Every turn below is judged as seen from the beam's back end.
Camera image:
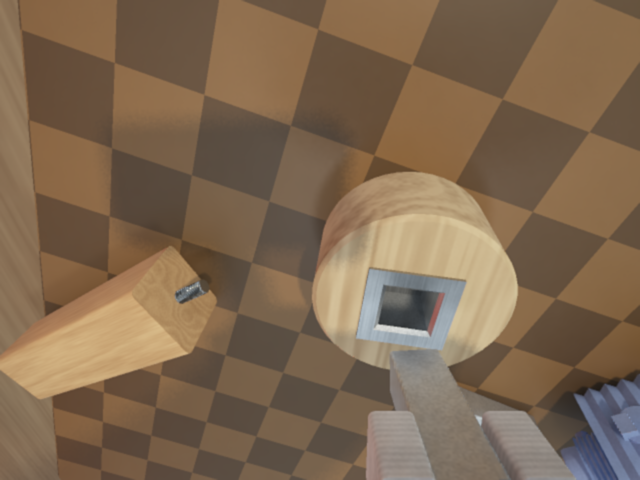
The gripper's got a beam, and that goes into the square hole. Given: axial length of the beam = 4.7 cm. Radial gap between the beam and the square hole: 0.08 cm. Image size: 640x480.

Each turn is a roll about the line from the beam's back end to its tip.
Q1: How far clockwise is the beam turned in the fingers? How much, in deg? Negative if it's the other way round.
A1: -3
